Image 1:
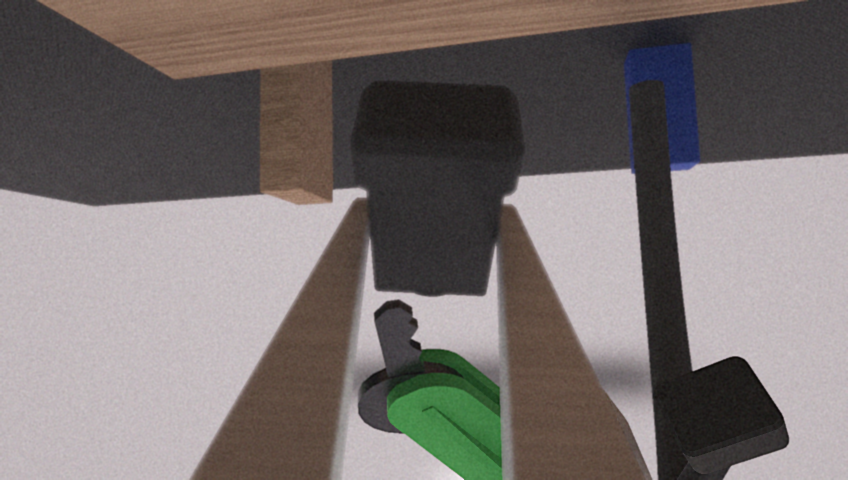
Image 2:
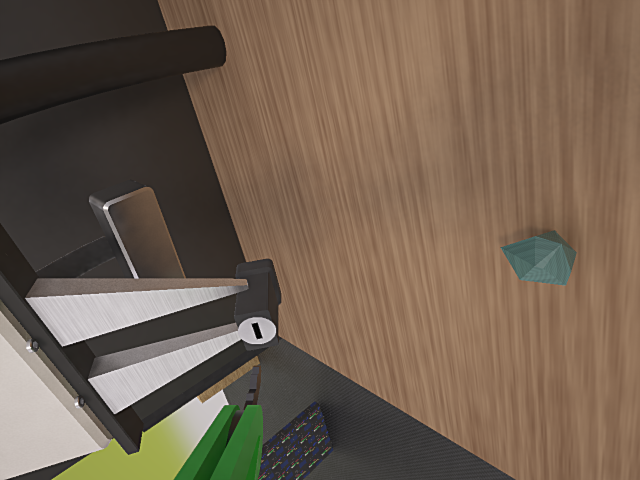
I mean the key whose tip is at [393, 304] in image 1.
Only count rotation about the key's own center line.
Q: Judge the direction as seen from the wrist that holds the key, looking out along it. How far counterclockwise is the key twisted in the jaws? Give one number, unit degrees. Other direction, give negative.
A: 0
